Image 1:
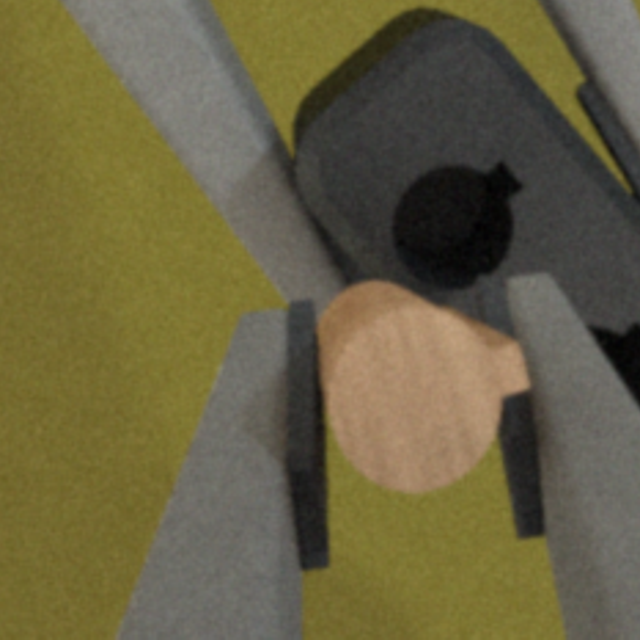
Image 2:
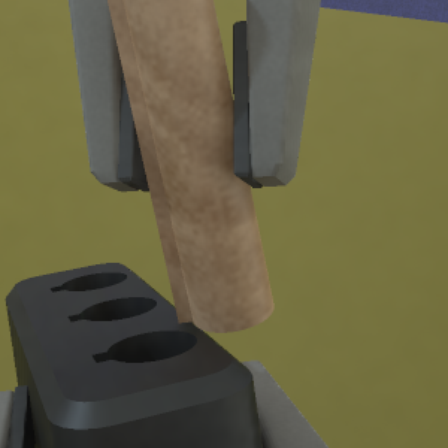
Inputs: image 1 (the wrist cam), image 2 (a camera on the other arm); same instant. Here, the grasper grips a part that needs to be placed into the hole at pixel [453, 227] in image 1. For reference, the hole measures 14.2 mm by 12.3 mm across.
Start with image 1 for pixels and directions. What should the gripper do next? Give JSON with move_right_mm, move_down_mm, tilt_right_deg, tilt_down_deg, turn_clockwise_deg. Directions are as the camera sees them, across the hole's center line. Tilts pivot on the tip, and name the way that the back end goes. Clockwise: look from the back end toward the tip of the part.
{"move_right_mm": 7.9, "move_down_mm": -10.8, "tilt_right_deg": 0, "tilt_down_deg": 10, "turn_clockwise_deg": -26}
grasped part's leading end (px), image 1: (374, 344)
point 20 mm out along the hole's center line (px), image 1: (479, 269)
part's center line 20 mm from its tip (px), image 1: (387, 361)
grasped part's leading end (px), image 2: (233, 312)
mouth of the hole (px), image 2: (152, 345)
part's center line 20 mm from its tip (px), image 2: (205, 179)
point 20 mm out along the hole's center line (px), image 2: (131, 199)
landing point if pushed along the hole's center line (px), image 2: (234, 320)
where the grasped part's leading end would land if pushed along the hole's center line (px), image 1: (373, 341)
